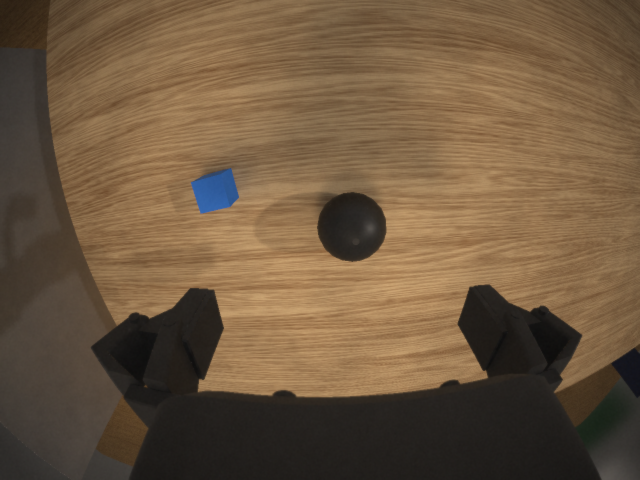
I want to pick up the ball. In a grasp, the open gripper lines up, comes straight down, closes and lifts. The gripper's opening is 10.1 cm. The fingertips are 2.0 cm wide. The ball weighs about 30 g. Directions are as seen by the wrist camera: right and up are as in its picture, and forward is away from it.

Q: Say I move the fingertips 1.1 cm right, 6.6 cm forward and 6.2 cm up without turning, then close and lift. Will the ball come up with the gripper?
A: No.

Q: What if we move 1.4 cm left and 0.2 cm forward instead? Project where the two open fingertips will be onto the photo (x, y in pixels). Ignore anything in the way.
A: [192, 306] and [433, 306]

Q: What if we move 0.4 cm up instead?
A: [219, 300] and [463, 296]

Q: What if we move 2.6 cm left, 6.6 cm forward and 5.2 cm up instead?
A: [217, 202] and [374, 200]
